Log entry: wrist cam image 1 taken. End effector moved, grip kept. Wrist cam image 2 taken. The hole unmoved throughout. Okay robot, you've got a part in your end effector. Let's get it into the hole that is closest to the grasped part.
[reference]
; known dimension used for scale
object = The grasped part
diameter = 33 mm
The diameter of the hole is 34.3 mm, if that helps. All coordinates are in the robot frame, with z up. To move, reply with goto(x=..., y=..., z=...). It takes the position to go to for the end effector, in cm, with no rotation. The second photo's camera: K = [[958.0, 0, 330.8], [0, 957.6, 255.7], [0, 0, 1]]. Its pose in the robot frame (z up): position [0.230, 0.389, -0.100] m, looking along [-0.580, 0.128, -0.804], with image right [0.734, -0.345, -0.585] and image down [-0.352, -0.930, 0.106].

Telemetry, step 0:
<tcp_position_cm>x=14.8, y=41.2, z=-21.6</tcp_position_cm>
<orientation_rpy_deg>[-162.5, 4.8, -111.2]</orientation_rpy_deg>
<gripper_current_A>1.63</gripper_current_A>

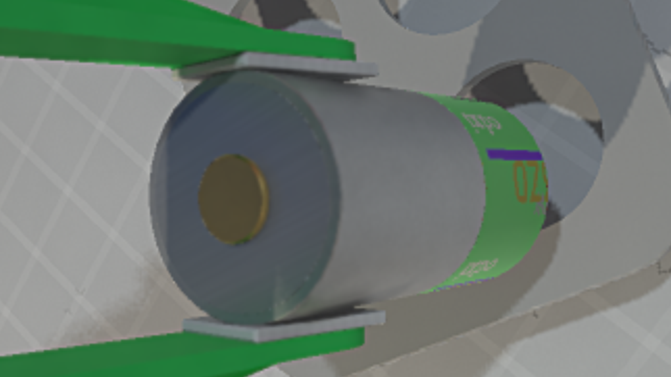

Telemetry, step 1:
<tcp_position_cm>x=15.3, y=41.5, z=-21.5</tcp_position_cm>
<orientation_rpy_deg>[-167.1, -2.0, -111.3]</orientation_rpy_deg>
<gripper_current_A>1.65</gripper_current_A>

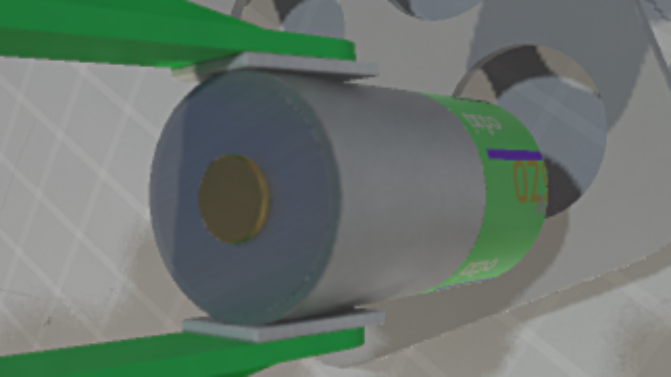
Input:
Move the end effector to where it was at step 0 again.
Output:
goto(x=14.8, y=41.2, z=-21.6)

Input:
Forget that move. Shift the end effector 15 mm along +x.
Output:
goto(x=16.8, y=41.5, z=-21.5)
